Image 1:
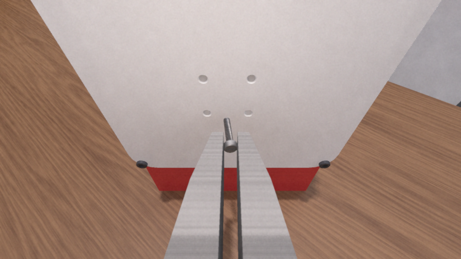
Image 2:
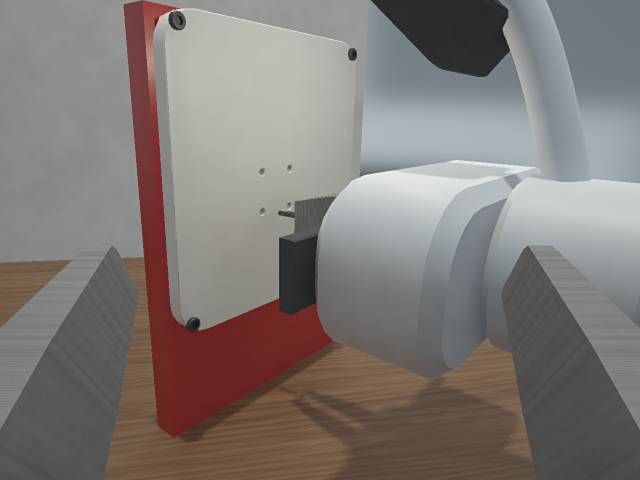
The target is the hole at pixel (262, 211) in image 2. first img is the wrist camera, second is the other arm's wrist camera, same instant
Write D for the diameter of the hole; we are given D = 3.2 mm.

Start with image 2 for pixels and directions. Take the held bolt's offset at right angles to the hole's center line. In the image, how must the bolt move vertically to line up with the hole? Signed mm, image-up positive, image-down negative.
-1 mm
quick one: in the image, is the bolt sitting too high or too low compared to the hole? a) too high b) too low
a
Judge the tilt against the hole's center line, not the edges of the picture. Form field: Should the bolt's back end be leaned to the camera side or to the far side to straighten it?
The back end should be leaned 6.5° to the camera side.
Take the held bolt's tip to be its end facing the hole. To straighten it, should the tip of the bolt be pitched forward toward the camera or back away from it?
The tip should be pitched back away from the camera.
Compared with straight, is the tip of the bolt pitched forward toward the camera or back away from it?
The tip is pitched forward toward the camera.
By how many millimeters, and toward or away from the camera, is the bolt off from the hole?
9 mm away from the camera.
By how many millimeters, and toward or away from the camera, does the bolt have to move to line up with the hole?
9 mm toward the camera.
